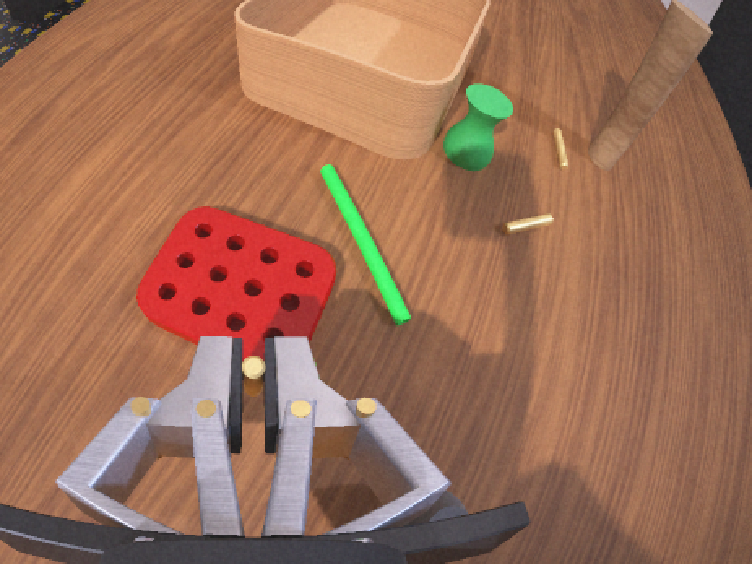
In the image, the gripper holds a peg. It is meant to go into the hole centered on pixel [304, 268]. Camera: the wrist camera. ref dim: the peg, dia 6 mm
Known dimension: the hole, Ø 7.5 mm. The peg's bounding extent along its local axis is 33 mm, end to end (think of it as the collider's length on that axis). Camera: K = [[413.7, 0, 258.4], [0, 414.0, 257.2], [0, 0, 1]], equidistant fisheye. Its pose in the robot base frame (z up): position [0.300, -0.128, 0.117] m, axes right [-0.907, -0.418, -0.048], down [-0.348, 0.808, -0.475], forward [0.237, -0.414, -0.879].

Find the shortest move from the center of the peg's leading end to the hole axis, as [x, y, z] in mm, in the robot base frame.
[3.1, -53.1, 0.0]

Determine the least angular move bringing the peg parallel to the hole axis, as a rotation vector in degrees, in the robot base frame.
[-1, 3, 0]

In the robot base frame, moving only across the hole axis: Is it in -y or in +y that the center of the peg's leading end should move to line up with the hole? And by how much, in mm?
-y, 53.1 mm

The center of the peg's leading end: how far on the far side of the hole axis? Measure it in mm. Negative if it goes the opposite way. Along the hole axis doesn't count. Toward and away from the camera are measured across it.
-50.1

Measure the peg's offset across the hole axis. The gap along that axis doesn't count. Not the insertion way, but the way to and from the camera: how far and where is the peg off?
50.1 mm too close to the camera

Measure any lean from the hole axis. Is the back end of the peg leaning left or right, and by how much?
Right, 3°

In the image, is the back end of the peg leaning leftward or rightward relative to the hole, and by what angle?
Rightward, 3°
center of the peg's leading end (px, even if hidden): (253, 387)
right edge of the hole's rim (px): (314, 268)
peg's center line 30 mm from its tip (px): (253, 368)
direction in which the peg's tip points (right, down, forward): [-0.01, 0.46, 0.89]
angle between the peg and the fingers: 62 degrees
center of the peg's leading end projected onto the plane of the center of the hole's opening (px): (255, 394)
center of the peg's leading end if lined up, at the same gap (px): (306, 252)
